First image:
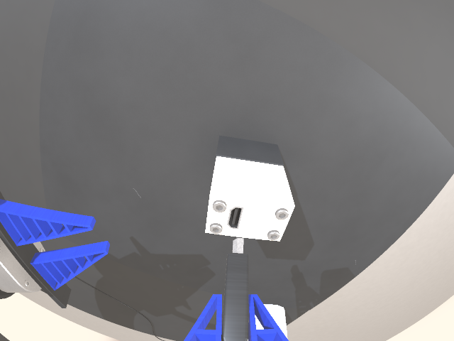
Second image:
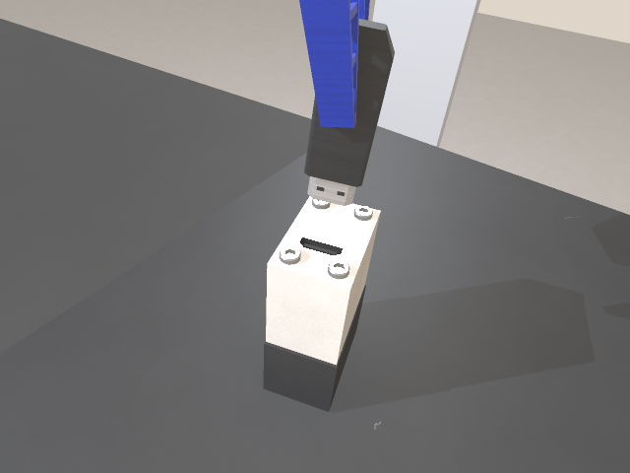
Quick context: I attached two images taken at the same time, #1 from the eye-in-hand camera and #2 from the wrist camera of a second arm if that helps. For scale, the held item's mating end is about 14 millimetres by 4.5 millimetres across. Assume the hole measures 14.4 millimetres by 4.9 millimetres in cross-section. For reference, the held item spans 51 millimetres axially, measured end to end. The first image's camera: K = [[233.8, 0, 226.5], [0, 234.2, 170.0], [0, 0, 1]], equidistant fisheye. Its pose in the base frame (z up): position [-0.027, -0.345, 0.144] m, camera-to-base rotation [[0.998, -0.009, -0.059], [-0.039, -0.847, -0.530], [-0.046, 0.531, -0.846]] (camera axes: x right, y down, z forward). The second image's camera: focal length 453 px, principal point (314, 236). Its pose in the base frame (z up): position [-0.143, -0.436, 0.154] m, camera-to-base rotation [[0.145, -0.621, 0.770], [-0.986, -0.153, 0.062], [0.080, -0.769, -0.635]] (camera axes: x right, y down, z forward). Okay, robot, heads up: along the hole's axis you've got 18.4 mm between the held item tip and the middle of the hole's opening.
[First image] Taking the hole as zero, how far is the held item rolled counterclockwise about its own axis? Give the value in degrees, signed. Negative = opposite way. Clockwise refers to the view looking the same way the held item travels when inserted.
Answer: 6.8
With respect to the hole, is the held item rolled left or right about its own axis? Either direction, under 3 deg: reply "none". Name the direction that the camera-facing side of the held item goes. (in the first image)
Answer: left
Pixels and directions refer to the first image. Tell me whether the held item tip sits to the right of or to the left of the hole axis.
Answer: right
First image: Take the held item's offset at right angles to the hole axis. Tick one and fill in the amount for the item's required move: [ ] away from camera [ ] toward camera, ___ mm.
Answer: Toward camera, 1.0 mm
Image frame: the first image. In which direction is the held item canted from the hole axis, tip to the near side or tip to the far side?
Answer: near side
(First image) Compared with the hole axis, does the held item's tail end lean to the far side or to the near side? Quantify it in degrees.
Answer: far side, 3.5 deg
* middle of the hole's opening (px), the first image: (234, 218)
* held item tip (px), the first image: (237, 246)
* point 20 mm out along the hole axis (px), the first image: (233, 248)
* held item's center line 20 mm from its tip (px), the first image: (236, 285)
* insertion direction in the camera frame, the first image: [0.05, -0.53, 0.85]
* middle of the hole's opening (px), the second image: (320, 247)
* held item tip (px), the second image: (329, 198)
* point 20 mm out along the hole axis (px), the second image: (326, 197)
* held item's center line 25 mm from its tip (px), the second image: (344, 124)
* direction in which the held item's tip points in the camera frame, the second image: [-0.14, 0.75, 0.65]
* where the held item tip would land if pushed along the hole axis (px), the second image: (324, 244)
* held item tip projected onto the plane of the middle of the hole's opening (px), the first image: (238, 219)
